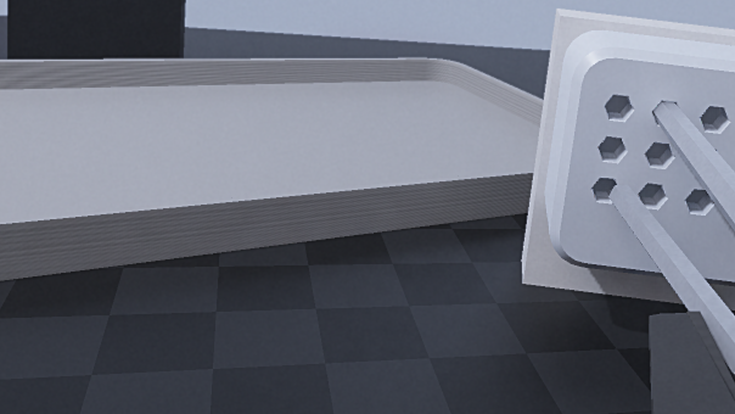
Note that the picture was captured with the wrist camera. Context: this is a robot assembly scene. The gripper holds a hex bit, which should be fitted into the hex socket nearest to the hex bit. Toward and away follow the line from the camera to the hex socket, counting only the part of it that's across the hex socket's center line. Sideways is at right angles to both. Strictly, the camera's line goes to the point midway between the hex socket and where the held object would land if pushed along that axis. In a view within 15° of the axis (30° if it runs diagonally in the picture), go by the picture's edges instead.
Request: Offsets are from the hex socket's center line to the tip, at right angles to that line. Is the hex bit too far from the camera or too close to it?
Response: Too far from the camera, by 1.2 mm.
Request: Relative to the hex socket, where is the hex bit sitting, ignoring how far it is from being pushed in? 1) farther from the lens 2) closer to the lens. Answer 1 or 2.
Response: 1
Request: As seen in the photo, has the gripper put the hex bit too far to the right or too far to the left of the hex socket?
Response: It has put it too far to the right.
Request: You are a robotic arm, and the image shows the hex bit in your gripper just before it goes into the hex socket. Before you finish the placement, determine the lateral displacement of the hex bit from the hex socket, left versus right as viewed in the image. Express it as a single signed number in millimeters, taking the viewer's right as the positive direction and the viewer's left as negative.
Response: +2.4 mm
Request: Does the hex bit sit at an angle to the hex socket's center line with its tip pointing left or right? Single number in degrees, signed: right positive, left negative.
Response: -6.1
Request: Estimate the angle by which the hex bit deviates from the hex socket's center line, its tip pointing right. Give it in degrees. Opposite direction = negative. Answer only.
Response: -6.1
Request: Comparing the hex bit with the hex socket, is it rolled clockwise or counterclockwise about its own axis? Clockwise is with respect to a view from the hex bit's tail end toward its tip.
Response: Counterclockwise
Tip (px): [620, 195]
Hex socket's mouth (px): [605, 190]
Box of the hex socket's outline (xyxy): [592, 178, 619, 202]
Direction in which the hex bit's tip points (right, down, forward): [-0.06, -0.18, 0.98]
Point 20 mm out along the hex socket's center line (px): [620, 231]
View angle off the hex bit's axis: 23.7°
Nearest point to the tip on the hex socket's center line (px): [607, 193]
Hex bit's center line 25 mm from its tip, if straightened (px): [643, 250]
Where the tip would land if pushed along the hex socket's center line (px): [619, 192]
